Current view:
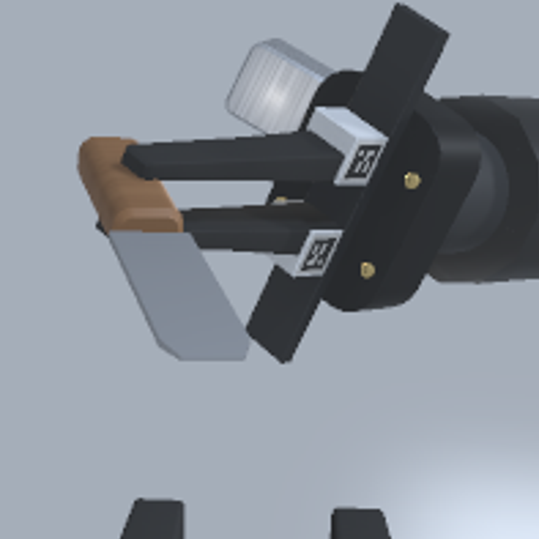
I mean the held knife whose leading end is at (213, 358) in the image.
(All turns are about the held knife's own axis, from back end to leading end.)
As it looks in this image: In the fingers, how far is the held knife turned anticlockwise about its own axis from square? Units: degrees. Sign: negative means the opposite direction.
14
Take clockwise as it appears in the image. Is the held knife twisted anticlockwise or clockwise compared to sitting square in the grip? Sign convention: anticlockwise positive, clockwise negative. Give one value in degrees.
14
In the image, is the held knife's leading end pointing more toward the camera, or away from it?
Toward
